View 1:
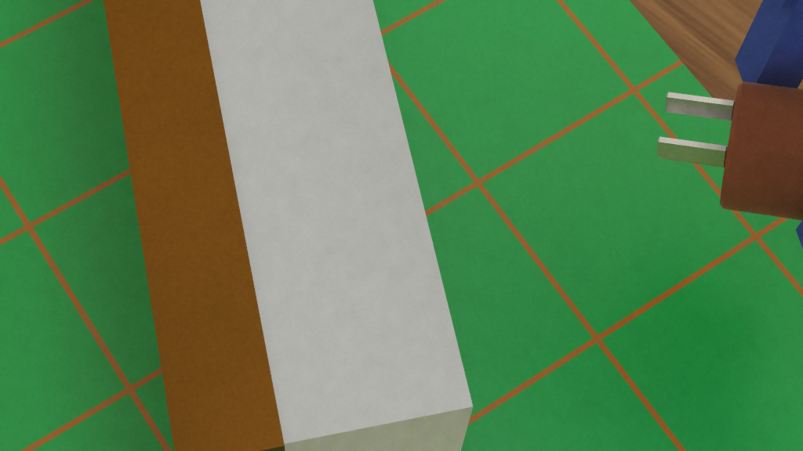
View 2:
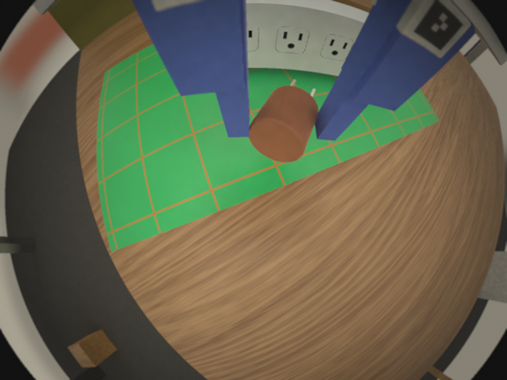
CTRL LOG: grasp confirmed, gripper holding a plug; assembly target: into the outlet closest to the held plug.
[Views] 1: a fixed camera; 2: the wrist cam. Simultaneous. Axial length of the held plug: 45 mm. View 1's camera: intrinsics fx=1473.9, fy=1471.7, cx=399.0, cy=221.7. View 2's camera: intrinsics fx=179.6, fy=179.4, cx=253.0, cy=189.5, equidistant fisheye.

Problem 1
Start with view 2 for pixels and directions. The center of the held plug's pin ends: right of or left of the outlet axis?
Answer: left

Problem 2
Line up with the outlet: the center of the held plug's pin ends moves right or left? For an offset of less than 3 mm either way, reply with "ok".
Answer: ok

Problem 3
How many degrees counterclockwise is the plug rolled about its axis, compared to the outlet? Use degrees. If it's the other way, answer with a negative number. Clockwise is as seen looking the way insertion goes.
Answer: -5.0

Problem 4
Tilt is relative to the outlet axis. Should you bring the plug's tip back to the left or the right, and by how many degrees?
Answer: The left, 20.2°

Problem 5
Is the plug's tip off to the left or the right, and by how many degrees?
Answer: The right, 20.2°

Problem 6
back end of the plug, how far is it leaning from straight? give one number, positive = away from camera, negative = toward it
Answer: -19.2°

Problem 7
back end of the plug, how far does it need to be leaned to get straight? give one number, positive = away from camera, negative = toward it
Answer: +19.2°

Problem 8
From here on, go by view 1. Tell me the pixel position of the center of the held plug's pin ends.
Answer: (660, 135)

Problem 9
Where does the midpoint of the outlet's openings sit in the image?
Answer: (392, 175)

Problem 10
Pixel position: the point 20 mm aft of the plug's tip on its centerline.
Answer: (746, 147)

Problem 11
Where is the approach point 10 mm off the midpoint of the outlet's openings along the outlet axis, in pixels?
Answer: (433, 168)

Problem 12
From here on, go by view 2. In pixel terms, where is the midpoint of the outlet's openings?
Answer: (292, 40)

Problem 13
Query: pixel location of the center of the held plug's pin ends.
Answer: (300, 93)

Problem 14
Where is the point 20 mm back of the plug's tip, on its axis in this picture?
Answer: (291, 111)

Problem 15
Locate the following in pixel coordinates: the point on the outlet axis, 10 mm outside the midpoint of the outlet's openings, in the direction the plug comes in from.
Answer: (293, 46)

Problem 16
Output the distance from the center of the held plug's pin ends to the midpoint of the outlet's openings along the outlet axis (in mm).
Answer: 65.0

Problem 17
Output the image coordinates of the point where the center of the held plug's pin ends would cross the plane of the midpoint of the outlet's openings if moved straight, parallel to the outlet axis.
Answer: (289, 39)

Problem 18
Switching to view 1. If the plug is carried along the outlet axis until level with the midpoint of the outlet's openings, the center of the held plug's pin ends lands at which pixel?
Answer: (394, 182)
